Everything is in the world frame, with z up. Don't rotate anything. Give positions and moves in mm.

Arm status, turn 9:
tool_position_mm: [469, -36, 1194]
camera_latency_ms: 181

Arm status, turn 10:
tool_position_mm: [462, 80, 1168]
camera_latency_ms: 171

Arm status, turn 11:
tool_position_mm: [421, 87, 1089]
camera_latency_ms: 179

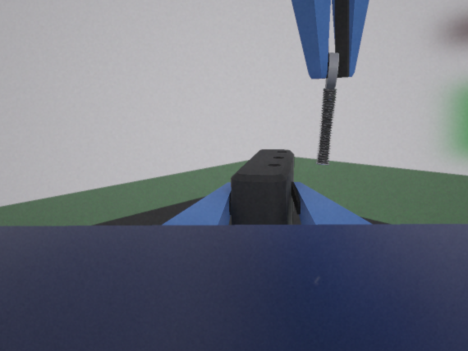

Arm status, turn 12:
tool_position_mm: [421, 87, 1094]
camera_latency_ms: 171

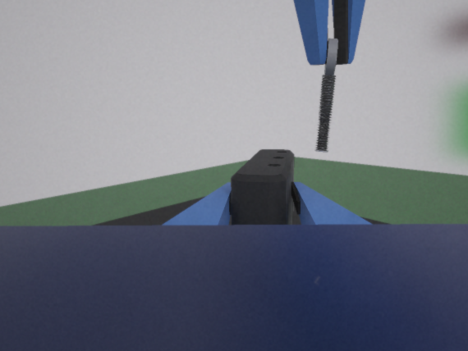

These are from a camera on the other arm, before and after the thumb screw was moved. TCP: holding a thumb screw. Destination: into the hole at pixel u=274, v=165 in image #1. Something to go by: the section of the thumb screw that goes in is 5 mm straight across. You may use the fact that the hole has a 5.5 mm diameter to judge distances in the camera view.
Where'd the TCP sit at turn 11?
[421, 87, 1089]

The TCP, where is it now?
[421, 87, 1094]

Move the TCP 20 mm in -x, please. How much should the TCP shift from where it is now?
[-20, 0, 0]
